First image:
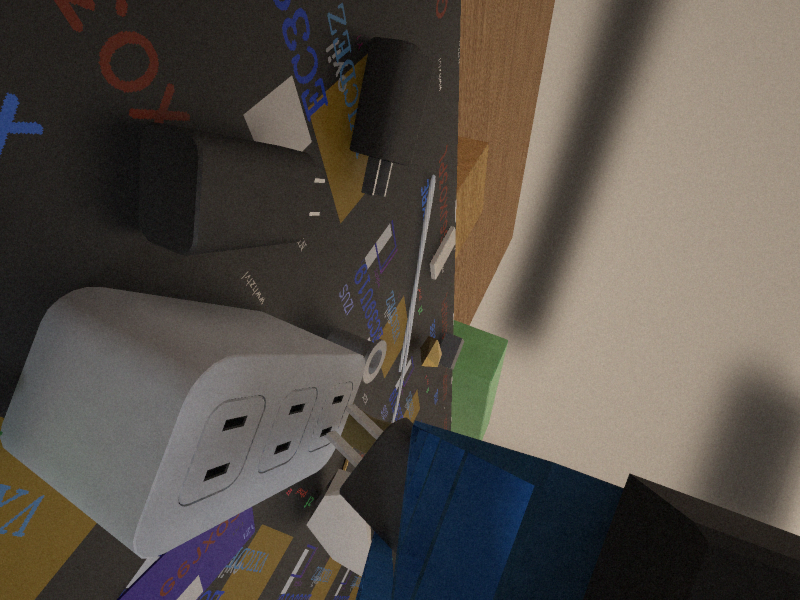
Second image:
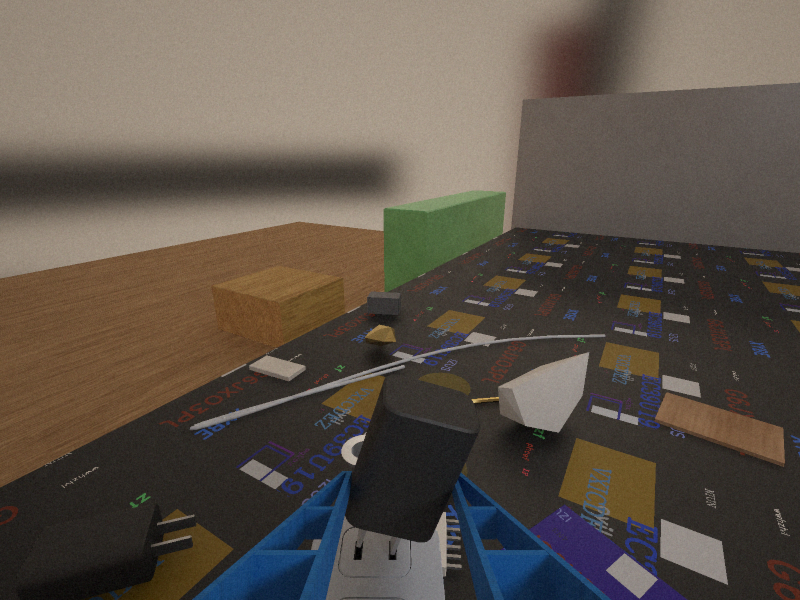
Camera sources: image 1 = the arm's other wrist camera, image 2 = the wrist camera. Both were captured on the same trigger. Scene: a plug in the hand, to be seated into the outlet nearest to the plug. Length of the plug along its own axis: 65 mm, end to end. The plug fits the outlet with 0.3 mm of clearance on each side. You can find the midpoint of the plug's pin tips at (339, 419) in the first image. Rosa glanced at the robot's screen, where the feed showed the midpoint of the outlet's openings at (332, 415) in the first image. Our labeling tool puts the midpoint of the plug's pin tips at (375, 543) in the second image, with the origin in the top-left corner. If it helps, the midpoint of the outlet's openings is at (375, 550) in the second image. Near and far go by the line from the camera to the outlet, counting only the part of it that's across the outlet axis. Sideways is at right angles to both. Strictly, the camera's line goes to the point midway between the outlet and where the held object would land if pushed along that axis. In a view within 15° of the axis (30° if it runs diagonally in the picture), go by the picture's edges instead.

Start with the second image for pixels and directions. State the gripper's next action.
Tilt the plug's rear end 17° to the left, pivoting on its tip. Then push it straight in.
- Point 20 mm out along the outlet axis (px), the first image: (378, 439)
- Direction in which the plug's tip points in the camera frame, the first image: [-0.74, -0.59, 0.33]
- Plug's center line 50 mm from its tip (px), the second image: (417, 437)
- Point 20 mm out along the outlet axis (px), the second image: (374, 508)
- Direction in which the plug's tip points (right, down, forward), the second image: [-0.29, 0.90, 0.33]
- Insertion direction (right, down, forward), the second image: [0.00, 0.94, 0.34]
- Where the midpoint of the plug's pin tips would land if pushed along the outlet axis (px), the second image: (375, 550)
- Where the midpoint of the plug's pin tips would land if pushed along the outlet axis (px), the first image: (332, 415)

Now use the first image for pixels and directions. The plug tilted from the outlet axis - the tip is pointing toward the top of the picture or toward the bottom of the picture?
Up

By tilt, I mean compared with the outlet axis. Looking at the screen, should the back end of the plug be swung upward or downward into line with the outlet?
upward
